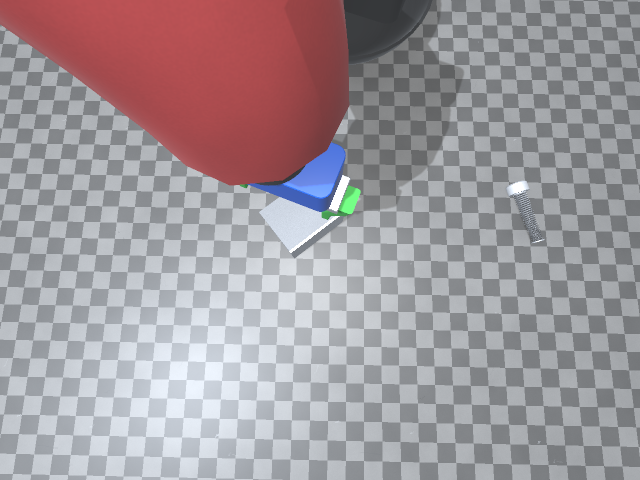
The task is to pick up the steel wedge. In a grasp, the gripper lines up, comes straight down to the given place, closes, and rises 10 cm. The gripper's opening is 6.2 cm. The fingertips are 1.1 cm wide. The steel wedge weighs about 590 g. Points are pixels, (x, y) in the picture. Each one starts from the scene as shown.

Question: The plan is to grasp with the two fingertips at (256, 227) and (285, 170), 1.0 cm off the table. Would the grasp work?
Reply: No

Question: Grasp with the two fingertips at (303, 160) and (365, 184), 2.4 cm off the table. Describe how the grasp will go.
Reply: The fingers miss it, and close on air.
